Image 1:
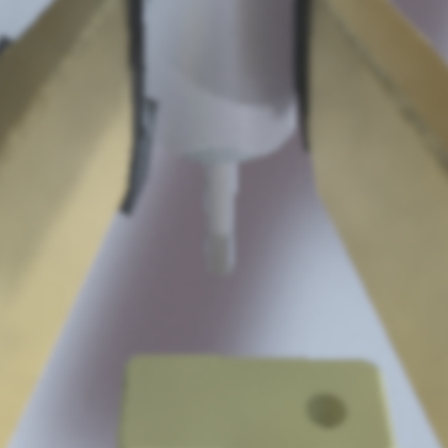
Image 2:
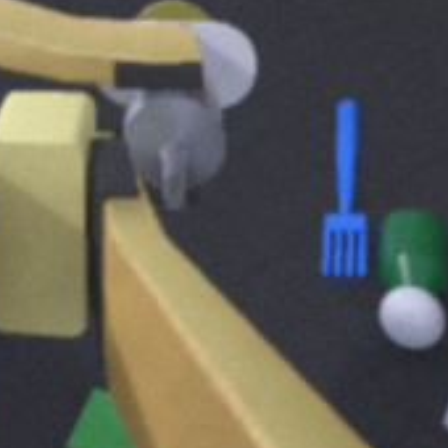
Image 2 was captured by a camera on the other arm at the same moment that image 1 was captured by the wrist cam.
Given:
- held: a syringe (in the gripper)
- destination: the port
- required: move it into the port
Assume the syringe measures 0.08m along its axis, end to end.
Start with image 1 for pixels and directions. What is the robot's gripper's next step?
Shift the syringe 12.1 mm right and 19.0 mm to the near side. Then guide it straight in.
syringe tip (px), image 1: [220, 266]
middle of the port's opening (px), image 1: [326, 410]
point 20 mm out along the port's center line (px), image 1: [329, 250]
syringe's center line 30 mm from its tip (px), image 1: [218, 49]
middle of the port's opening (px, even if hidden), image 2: [46, 132]
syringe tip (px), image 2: [174, 200]
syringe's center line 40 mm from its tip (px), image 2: [173, 104]
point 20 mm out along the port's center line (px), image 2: [60, 87]
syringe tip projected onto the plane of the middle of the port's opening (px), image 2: [174, 204]
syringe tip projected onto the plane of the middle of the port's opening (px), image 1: [220, 274]
